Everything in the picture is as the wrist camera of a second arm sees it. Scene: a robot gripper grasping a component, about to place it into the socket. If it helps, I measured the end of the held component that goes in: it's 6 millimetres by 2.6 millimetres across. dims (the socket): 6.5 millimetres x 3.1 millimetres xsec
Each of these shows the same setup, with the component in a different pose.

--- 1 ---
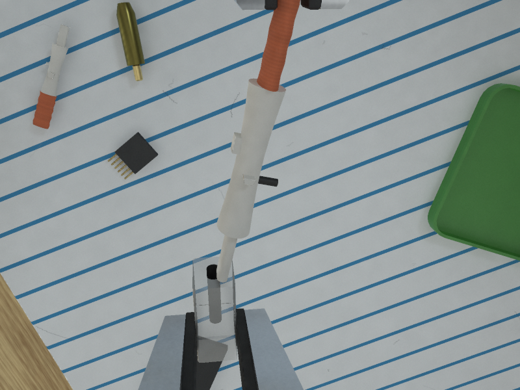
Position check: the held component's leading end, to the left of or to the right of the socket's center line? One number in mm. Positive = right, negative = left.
2.0
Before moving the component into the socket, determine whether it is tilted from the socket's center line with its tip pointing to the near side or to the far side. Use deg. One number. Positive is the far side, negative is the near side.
0
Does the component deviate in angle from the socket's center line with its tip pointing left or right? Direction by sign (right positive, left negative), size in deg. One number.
-13
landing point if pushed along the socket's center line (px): [221, 277]
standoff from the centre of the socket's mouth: 0.4 mm

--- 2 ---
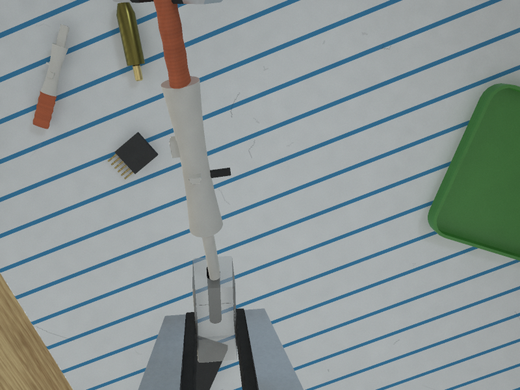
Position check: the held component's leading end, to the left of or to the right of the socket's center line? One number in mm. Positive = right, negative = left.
0.4
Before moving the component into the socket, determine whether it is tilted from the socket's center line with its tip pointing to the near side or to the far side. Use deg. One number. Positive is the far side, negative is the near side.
0
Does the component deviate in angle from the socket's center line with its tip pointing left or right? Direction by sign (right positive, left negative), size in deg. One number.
6
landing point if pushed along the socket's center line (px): [214, 274]
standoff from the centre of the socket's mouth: 0.3 mm

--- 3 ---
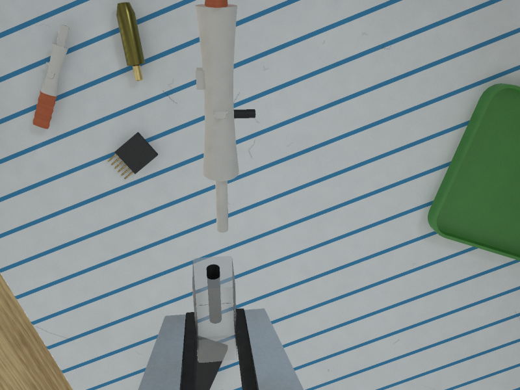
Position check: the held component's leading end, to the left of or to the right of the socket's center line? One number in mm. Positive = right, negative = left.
2.7
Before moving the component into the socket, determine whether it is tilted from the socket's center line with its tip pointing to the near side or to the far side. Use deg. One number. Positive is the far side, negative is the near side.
0
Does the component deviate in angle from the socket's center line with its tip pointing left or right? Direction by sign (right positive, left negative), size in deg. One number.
-1
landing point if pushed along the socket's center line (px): [224, 278]
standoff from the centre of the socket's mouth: 14.6 mm

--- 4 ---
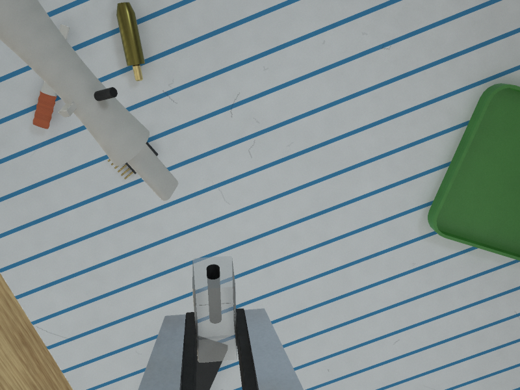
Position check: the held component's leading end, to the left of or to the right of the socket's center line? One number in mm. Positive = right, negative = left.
-8.7
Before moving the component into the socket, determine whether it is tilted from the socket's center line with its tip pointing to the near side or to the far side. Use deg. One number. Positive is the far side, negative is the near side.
13
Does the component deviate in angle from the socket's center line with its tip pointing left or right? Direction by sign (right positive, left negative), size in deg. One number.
30
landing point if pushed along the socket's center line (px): [178, 280]
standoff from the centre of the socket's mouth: 24.1 mm

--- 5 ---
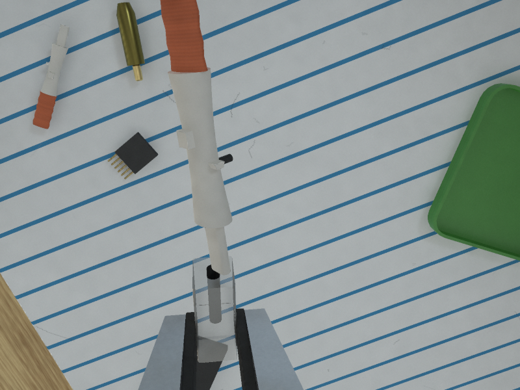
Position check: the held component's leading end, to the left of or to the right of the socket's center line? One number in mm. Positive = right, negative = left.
2.0
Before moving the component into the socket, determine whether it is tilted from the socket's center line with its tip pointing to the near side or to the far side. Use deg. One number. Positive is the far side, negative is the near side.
-3
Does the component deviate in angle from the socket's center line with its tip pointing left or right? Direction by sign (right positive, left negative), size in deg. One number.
6
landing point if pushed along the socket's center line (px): [221, 278]
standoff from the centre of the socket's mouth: 2.4 mm

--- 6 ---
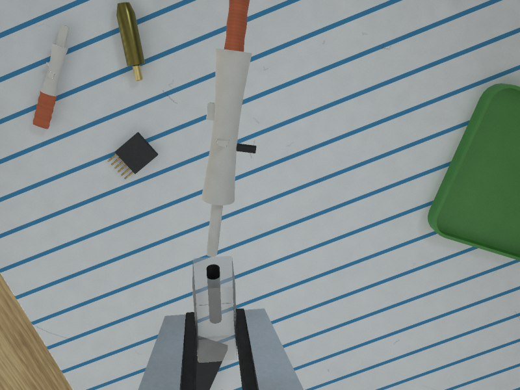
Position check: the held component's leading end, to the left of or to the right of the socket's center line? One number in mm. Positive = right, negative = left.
0.0
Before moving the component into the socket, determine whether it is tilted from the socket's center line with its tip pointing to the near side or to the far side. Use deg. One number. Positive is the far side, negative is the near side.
-9
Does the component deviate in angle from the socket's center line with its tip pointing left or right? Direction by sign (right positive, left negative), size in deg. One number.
-8
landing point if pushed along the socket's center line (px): [213, 271]
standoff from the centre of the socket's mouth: 5.7 mm

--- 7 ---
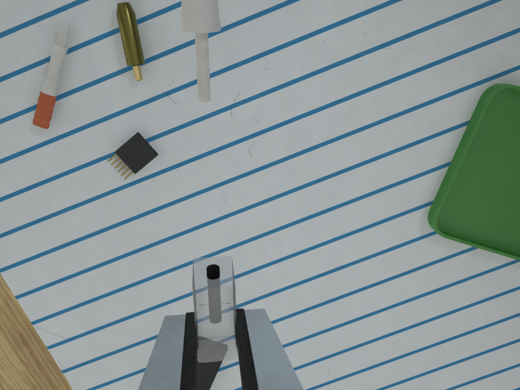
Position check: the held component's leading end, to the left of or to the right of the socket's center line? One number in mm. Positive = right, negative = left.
0.0
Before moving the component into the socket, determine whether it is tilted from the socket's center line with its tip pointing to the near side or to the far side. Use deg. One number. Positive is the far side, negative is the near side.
0
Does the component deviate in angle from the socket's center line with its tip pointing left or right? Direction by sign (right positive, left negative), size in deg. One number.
0
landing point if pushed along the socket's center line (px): [213, 271]
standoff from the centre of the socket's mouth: 43.9 mm

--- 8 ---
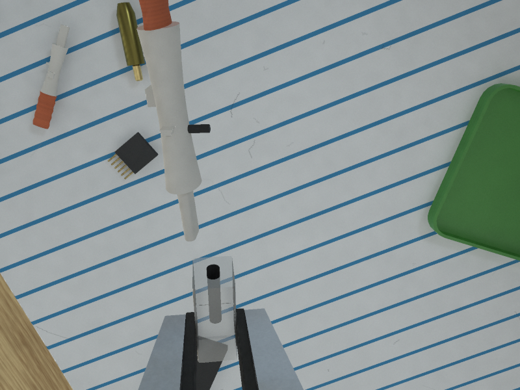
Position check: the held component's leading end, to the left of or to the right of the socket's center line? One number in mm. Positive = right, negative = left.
-4.6
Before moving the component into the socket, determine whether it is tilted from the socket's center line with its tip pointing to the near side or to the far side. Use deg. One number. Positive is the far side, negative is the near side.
2
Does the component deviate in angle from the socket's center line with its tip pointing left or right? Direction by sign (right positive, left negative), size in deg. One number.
4
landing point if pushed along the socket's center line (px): [194, 273]
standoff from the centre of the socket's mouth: 11.2 mm
